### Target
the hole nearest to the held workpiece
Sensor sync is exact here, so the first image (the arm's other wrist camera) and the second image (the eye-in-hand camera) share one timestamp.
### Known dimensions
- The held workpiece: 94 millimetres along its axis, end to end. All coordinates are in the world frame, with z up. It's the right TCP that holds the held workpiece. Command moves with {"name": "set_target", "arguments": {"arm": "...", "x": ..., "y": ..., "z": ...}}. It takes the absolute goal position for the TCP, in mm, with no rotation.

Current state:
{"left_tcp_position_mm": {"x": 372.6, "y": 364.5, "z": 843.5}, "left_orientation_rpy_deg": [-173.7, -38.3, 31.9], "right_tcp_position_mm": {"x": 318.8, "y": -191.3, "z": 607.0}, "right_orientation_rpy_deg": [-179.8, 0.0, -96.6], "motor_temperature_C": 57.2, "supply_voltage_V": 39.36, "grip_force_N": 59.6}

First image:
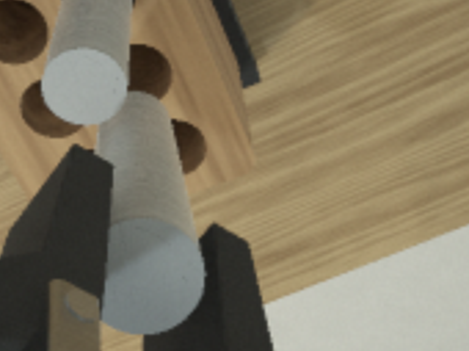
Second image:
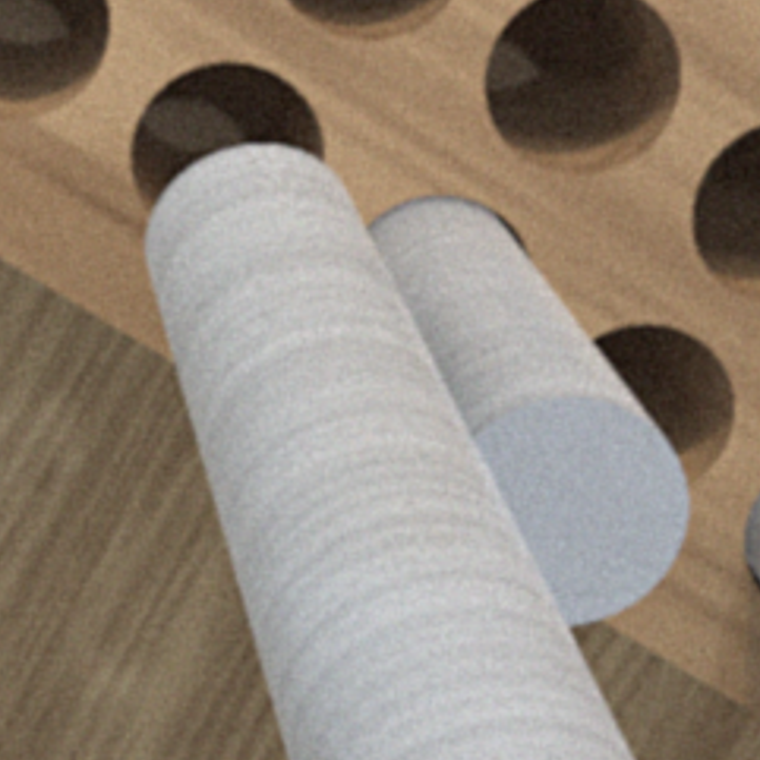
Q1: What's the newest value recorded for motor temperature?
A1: 57.2 C
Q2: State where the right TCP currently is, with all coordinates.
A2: {"x": 318.8, "y": -191.3, "z": 607.0}
